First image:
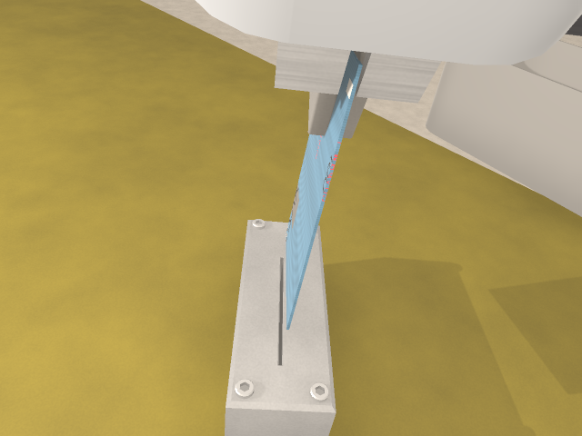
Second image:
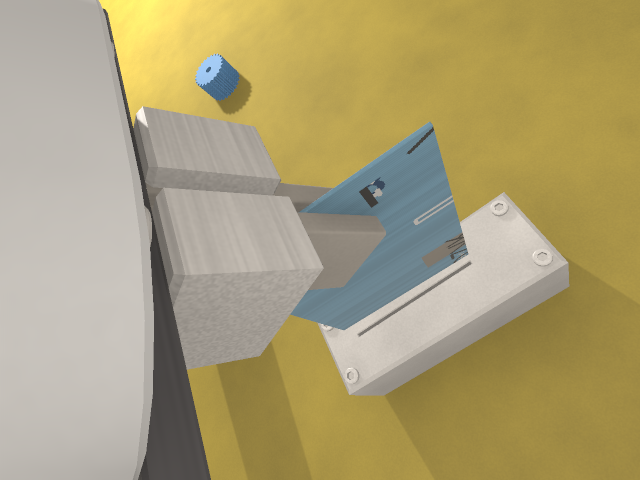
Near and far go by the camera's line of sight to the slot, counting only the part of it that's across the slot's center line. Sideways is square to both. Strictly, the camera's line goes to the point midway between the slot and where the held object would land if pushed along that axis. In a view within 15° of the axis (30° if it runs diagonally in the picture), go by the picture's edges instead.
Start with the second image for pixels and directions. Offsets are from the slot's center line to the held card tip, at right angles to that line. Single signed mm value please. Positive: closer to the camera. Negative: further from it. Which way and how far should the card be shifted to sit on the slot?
-1.3

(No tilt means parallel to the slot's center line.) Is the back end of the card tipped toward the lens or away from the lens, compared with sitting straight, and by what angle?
Toward the lens, 7°

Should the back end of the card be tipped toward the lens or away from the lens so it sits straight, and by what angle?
Away from the lens, 7°

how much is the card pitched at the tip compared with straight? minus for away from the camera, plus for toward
-7°

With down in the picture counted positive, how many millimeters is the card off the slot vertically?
-0.9 mm

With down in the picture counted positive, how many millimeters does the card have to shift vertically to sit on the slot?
0.9 mm
